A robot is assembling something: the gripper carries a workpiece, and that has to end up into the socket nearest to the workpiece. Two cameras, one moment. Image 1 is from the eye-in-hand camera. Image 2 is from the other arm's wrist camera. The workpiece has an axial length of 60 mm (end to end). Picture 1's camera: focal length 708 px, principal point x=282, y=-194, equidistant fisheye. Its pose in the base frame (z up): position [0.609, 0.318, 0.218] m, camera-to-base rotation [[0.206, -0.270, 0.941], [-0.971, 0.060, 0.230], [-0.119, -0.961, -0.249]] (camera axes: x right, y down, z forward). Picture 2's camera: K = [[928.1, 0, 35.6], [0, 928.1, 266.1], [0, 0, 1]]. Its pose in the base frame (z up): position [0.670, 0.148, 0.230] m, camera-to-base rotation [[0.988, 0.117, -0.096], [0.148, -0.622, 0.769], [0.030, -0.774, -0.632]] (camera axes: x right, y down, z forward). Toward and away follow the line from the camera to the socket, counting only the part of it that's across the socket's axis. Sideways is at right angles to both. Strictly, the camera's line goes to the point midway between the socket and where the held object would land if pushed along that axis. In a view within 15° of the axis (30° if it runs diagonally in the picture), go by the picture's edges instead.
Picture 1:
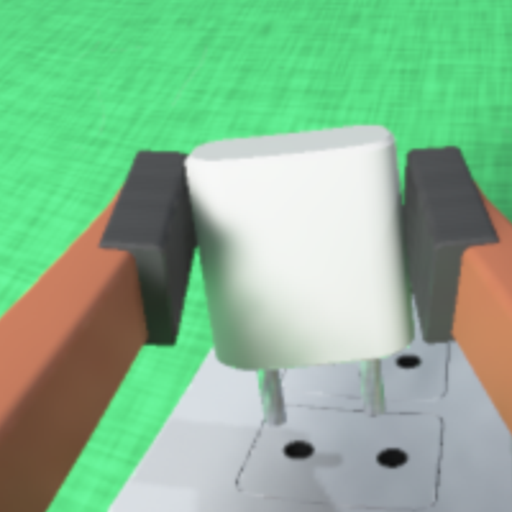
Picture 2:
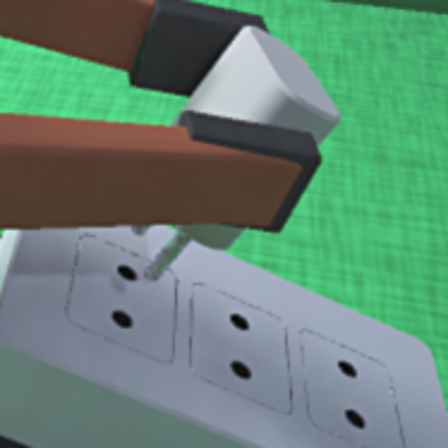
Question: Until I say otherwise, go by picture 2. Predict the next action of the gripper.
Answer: Swing the workpiece's tail end 4.8 degrees to the left and 8.3 degrees toward the viewer, pivoting on its tip. Roll it 12.5 degrees clockwise, as seen from its tail end. Shift the workpiece 2.3 mm to the right and 3.1 mm toward the viewer. Then push it straight in.
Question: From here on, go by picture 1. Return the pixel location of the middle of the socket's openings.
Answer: x=345, y=454
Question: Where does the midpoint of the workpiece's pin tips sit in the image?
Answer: x=325, y=418
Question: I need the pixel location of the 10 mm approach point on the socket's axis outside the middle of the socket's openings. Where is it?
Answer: x=345, y=423
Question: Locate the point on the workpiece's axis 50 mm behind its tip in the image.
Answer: x=296, y=196
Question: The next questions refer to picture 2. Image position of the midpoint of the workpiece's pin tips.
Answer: x=142, y=253
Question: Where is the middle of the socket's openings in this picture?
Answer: x=124, y=295
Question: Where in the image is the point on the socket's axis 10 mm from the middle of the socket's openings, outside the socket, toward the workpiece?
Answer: x=142, y=270
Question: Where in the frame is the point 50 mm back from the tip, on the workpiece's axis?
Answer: x=264, y=104
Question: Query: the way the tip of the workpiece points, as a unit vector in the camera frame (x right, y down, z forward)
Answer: [-0.51, 0.69, 0.51]
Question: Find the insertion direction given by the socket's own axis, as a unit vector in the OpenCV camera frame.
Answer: [-0.39, 0.68, 0.62]
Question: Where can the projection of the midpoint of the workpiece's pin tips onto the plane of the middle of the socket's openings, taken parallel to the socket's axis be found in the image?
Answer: x=121, y=284
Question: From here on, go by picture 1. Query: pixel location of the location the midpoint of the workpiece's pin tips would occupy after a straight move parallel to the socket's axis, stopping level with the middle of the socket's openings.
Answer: x=326, y=457
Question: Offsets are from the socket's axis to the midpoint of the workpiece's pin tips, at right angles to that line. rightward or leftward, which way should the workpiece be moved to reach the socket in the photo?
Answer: rightward
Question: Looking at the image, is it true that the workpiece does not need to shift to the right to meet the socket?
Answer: No
